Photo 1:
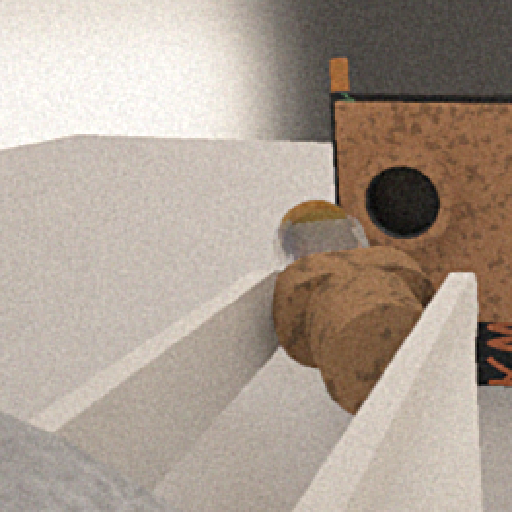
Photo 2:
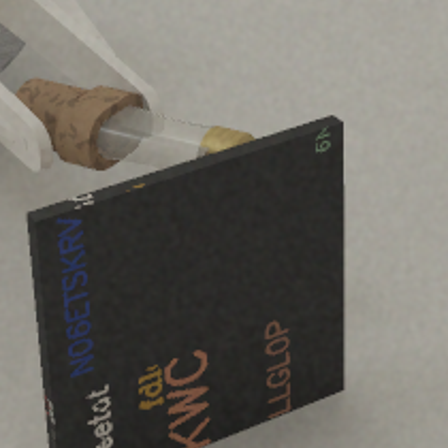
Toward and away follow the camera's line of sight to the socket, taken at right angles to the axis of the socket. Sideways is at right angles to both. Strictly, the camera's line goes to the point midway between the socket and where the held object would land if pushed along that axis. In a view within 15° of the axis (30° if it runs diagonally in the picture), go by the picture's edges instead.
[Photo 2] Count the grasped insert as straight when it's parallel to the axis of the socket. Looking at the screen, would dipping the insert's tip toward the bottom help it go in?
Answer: Yes
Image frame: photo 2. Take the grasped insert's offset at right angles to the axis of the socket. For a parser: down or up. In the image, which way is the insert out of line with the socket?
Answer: up
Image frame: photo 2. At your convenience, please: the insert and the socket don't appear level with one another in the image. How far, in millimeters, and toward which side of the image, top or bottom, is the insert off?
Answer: Toward the top, 9 mm
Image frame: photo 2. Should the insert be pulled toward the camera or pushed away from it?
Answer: pulled
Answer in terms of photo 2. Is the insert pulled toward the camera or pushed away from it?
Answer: pushed
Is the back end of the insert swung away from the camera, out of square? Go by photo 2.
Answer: No
